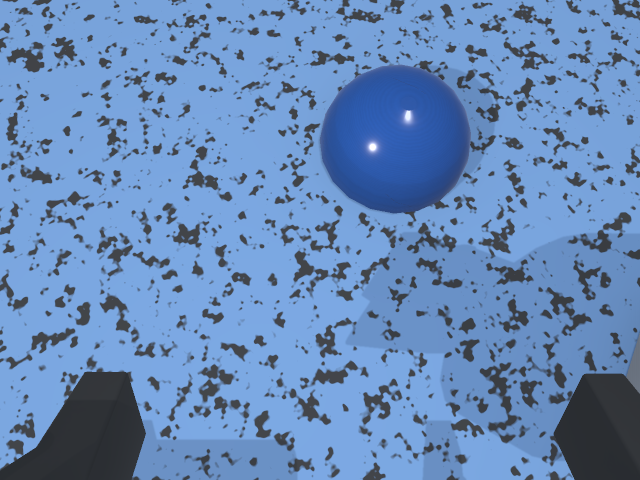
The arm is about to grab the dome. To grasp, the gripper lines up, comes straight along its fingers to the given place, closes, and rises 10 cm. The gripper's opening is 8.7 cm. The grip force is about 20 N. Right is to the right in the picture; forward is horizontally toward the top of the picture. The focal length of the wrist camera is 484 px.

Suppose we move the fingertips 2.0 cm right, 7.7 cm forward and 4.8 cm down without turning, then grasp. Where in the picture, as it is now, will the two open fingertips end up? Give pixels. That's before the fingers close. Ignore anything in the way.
[267, 156] and [522, 160]

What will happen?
It slips out as the fingers close.

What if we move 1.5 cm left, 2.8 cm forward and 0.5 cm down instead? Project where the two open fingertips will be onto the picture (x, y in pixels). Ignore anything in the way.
[90, 270] and [475, 274]

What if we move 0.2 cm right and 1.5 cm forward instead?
[154, 328] and [567, 331]

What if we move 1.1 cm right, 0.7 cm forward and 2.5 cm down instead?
[215, 369] and [554, 371]

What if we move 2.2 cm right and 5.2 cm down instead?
[267, 393] and [549, 394]

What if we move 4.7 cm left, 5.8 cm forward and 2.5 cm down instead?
[18, 180] and [329, 184]

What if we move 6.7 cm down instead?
[205, 391] and [463, 392]
